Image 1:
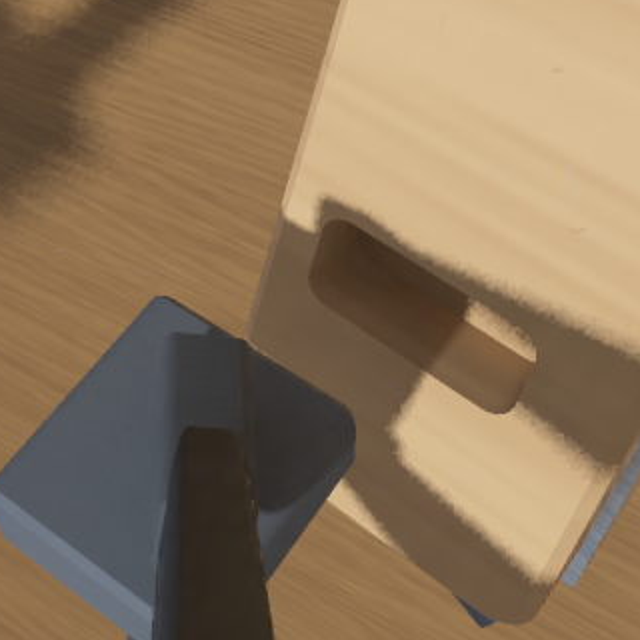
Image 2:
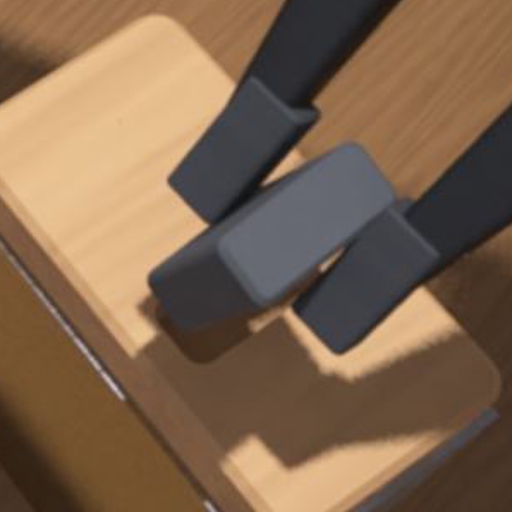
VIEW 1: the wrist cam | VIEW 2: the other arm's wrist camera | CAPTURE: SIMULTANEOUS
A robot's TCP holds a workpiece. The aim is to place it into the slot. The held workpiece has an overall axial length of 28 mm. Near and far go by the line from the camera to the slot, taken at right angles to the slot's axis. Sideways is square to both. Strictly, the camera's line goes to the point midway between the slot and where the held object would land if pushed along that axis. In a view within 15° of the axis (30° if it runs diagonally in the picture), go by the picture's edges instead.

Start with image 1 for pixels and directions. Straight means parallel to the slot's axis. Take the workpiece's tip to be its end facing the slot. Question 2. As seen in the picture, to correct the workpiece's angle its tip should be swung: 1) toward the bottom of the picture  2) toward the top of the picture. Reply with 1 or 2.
1
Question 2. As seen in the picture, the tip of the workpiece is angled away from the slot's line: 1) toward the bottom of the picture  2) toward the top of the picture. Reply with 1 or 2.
2
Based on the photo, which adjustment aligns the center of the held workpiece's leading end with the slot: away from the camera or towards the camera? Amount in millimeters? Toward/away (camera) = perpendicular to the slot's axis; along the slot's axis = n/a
Towards, 1.5 mm
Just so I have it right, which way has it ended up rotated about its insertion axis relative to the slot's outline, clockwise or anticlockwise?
Anticlockwise
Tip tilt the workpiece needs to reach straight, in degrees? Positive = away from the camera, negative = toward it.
+17.1°
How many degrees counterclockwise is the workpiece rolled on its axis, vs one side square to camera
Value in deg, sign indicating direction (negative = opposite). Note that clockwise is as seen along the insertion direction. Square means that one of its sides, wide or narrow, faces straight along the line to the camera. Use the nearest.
19.9
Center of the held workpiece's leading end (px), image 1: (256, 371)
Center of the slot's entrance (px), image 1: (415, 315)
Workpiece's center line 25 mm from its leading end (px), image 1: (107, 558)
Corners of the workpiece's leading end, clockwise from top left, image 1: (164, 293), (353, 410), (351, 452), (171, 337)
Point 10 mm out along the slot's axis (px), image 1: (371, 359)
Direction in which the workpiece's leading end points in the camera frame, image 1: [0.61, -0.61, 0.49]
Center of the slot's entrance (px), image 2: (238, 294)
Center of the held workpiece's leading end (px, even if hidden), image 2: (224, 258)
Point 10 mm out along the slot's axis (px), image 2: (251, 270)
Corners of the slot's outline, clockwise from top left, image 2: (146, 309), (278, 220), (331, 279), (197, 371)
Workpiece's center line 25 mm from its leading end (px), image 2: (300, 226)
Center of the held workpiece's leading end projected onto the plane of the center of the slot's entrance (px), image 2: (199, 314)
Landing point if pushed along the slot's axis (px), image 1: (363, 274)
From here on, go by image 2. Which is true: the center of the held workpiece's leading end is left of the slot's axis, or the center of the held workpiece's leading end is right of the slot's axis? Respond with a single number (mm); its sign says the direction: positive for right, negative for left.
-4.4
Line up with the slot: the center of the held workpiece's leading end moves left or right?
Right
